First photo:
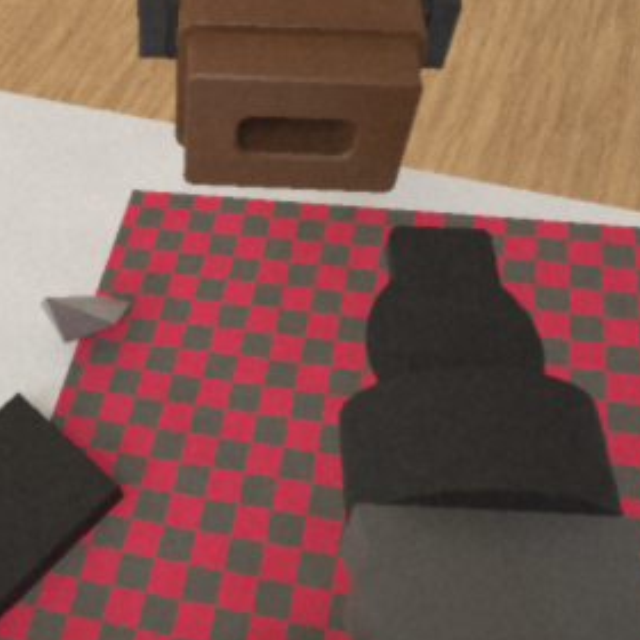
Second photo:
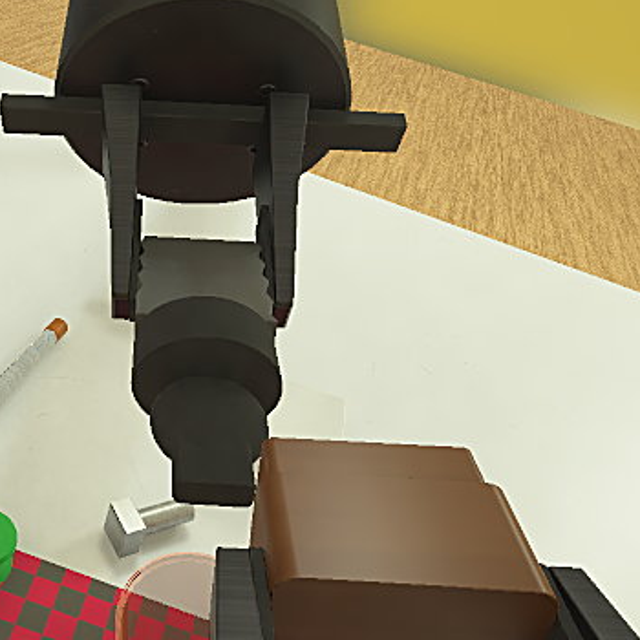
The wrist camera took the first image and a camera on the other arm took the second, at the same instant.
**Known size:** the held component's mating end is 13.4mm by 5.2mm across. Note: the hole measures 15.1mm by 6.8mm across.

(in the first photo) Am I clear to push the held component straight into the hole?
Not yet. Shift the held component 16.8 mm to the left and 14.1 mm nearer to the camera. Then push it straight in.
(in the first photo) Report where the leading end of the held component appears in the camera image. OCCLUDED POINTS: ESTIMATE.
(437, 238)
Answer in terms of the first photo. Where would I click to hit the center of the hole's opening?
(296, 139)
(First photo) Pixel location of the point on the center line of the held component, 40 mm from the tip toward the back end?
(482, 533)
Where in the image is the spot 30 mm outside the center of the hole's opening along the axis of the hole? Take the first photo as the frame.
(304, 334)
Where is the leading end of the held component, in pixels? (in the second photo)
(213, 494)
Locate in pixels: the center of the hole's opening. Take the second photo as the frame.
(355, 494)
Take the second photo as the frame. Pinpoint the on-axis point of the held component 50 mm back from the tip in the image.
(202, 316)
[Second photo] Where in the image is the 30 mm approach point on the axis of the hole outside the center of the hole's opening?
(319, 364)
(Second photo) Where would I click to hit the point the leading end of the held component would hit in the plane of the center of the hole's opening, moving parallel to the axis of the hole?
(216, 534)
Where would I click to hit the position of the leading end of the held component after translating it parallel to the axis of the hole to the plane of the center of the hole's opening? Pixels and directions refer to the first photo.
(430, 194)
